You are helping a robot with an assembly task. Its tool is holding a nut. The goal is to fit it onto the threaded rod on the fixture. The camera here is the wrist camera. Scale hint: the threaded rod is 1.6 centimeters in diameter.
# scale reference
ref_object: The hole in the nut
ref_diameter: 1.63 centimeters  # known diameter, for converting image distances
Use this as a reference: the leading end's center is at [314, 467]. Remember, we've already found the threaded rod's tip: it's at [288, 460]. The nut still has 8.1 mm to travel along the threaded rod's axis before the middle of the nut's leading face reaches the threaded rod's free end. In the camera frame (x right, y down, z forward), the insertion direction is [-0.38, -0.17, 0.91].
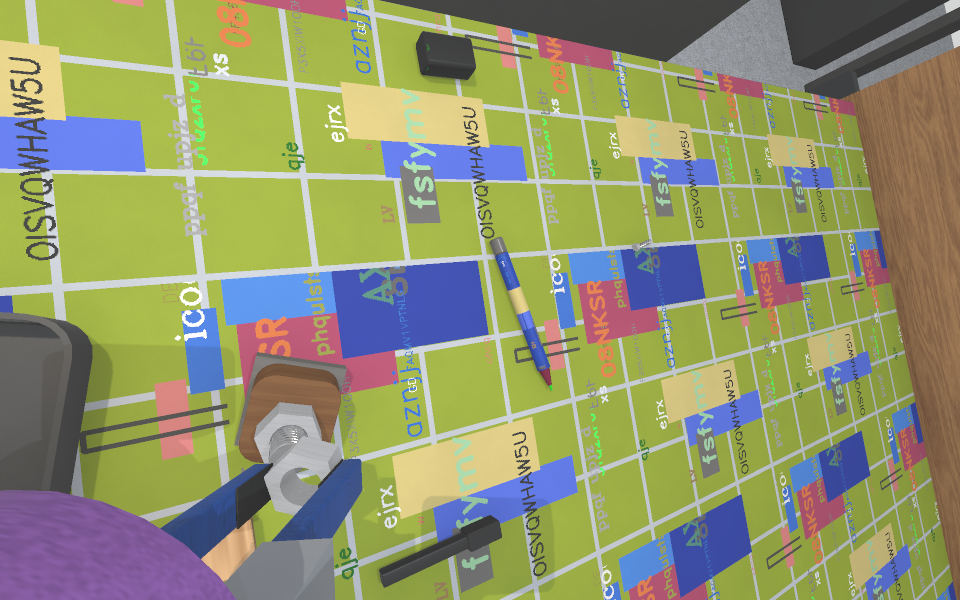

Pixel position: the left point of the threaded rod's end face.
[269, 462]
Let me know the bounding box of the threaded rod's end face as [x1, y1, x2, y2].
[269, 444, 306, 475]
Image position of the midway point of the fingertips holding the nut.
[308, 477]
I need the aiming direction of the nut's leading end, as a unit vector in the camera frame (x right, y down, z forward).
[-0.02, -0.17, 0.99]
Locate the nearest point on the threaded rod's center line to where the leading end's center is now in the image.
[287, 470]
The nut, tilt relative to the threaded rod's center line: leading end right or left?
right
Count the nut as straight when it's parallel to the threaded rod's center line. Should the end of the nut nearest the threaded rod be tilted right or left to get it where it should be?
left
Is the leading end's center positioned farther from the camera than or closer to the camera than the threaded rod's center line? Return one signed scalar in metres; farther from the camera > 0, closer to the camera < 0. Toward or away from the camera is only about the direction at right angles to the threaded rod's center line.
0.0004
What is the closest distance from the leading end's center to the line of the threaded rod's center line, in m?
0.0100
